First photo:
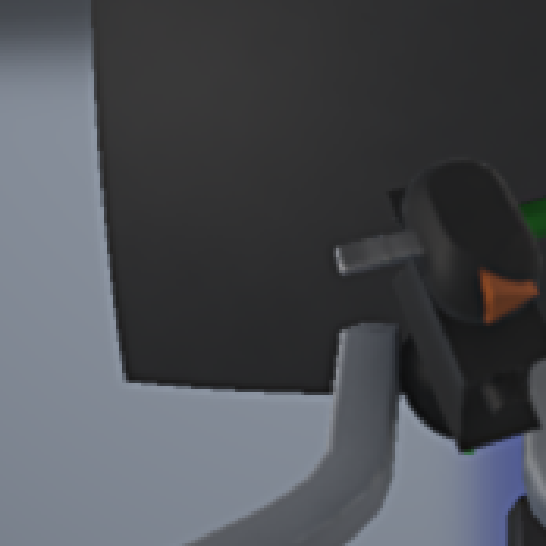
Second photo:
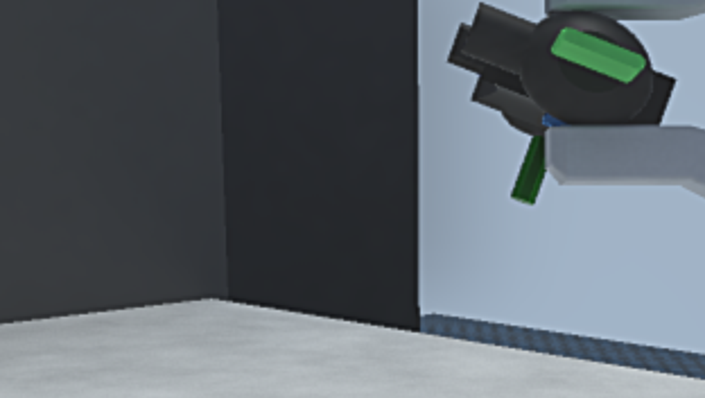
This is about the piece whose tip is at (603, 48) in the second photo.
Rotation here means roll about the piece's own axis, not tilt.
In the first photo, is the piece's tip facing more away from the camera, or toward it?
away

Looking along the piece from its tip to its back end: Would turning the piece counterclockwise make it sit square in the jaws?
yes

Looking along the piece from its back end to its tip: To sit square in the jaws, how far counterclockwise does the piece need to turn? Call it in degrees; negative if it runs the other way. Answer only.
-21
